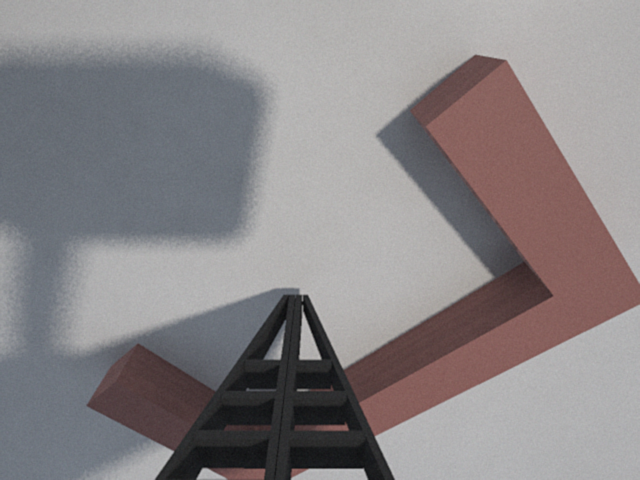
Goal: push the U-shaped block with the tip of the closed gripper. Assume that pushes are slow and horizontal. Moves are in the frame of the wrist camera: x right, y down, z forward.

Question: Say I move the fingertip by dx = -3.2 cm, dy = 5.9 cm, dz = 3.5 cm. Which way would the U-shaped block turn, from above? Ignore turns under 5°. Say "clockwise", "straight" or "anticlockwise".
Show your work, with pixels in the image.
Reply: The push goes from (296, 303) to (214, 447).
In the image, it goes mostly down.
The center of mass is at (360, 359). Projected to the push's height, it's at (359, 354).
The push's line passes left of the center of mass.
Pushing down, left of the center of mass, turns it counterclockwise.
Answer: anticlockwise
